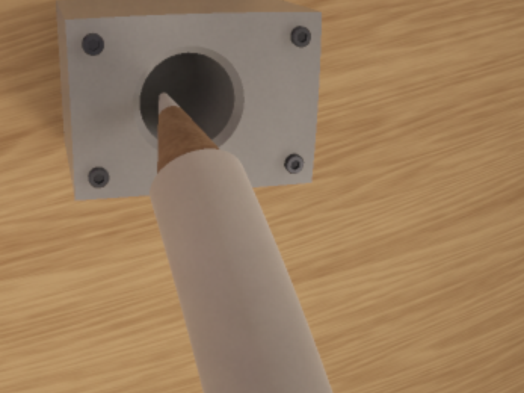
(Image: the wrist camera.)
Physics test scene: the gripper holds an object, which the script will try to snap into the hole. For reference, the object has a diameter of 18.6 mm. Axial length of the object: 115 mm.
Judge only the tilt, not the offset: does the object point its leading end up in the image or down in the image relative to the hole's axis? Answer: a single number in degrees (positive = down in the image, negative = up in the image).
-24
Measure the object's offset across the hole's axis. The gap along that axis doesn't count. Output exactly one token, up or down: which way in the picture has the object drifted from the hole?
up
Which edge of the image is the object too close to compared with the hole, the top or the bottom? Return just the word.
top
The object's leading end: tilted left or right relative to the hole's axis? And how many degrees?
left, 5°
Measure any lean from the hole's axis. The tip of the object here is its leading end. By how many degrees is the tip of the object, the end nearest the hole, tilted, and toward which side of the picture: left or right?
5° to the left
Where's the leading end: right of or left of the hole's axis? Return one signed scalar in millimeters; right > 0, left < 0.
-6
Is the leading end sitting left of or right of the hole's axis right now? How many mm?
left, 6 mm
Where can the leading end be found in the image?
(163, 96)
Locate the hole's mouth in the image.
(189, 103)
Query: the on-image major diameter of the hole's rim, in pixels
99 px
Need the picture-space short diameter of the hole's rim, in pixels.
93 px
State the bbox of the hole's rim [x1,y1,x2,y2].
[141, 54, 236, 150]
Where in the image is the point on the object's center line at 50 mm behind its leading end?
(233, 286)
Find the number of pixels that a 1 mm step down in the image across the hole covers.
4.4
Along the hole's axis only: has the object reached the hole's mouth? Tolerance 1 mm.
yes
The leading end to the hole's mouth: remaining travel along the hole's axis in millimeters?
1 mm
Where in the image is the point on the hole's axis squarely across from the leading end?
(190, 104)
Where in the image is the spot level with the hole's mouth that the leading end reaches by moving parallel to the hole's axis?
(162, 95)
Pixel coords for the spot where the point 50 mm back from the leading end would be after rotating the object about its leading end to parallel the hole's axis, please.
(233, 183)
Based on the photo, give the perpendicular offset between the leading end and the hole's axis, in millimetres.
7 mm
